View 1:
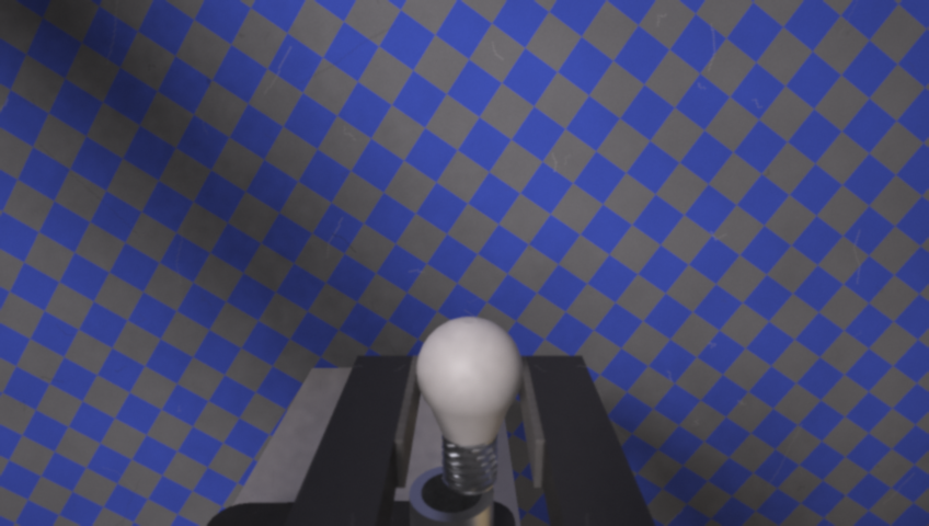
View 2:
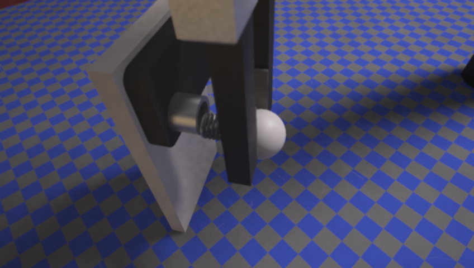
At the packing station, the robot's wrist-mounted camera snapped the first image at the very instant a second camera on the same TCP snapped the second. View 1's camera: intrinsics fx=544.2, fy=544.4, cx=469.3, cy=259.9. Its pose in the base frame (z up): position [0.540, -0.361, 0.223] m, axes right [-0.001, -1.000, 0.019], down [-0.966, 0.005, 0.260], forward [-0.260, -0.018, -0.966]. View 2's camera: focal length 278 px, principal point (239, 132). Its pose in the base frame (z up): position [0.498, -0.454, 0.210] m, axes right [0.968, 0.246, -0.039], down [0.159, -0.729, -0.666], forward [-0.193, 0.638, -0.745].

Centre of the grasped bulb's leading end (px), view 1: (469, 478)
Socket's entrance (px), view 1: (451, 491)
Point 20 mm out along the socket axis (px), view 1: (450, 419)
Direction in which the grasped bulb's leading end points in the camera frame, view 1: [0.00, 0.97, 0.26]
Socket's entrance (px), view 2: (203, 115)
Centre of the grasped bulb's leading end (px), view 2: (204, 125)
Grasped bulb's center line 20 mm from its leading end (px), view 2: (241, 131)
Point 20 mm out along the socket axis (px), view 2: (239, 121)
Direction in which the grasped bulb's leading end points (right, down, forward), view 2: [-0.97, -0.16, 0.19]
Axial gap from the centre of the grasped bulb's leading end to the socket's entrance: 2 mm
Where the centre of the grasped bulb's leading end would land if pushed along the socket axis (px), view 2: (200, 124)
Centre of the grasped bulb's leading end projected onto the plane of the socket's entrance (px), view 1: (469, 485)
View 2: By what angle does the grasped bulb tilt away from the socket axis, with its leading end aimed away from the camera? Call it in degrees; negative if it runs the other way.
0
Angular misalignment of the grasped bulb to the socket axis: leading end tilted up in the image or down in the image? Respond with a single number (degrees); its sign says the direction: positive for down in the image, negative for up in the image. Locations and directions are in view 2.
0
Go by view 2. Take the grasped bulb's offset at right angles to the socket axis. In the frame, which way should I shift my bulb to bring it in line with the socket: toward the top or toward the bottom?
top
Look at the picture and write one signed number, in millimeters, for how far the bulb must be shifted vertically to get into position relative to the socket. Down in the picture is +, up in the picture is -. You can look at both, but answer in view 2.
-5 mm
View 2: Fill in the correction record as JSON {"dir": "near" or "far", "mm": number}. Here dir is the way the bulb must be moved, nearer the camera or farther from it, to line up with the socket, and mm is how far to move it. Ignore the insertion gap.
{"dir": "far", "mm": 1}
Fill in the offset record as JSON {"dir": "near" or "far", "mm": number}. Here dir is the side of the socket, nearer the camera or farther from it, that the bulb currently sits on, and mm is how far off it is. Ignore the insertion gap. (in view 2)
{"dir": "near", "mm": 1}
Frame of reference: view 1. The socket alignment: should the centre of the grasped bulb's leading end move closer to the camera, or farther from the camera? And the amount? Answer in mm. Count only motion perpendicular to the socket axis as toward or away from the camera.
2 mm closer
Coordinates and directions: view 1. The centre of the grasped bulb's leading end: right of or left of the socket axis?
Right
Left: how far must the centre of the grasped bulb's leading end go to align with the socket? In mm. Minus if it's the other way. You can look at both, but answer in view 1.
5
